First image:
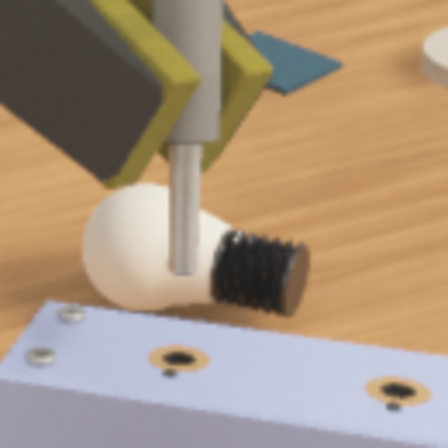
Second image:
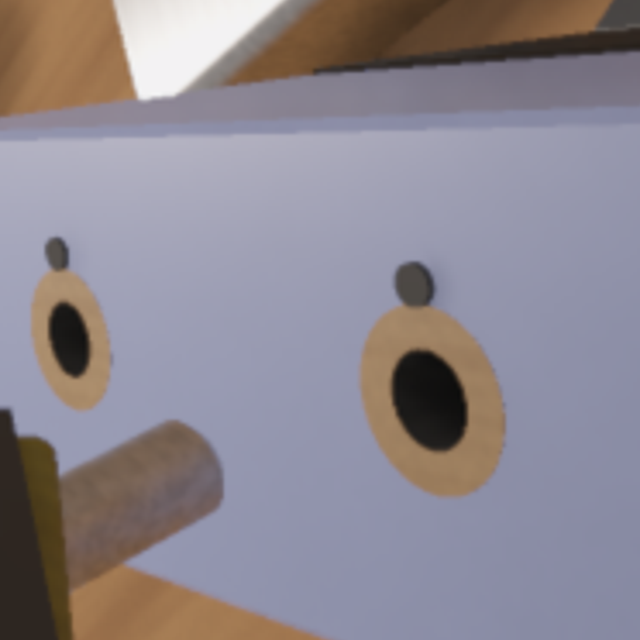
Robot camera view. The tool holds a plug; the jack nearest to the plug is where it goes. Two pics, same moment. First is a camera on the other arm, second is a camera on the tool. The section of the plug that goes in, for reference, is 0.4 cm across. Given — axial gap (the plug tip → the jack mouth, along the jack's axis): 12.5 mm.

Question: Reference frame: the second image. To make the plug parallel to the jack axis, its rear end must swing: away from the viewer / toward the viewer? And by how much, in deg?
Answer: Away, 1°

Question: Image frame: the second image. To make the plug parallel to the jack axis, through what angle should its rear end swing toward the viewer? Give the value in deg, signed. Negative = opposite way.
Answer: -1
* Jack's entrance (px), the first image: (178, 358)
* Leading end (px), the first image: (183, 273)
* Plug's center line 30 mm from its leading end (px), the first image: (187, 44)
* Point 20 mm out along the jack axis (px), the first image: (186, 220)
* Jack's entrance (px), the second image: (429, 400)
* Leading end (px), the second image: (198, 461)
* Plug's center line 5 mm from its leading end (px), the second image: (103, 512)
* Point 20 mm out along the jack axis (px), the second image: (37, 505)
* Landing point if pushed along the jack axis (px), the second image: (429, 399)
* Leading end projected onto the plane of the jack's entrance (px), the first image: (178, 359)
